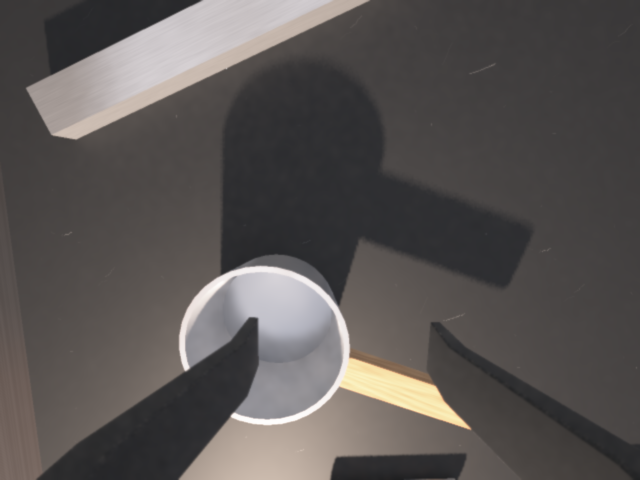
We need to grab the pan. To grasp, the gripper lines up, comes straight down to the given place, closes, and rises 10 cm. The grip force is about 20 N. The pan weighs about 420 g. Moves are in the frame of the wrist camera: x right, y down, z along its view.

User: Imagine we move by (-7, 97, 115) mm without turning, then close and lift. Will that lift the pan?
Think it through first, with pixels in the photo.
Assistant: Open fingertips: (277, 420) and (368, 423)
Their height above the table: 34 mm
Way in: clear.
Between the pads: nothing. They close 10 mm to the side of it.
Answer: No.

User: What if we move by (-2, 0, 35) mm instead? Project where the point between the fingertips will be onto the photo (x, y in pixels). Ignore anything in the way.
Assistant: (335, 322)

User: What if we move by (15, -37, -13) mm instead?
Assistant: (385, 257)

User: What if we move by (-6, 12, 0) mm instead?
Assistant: (328, 372)

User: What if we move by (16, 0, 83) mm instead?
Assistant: (357, 304)

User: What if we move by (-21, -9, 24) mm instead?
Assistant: (297, 309)

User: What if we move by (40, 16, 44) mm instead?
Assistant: (410, 348)

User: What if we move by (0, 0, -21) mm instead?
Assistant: (347, 363)

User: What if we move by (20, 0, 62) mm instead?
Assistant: (367, 311)
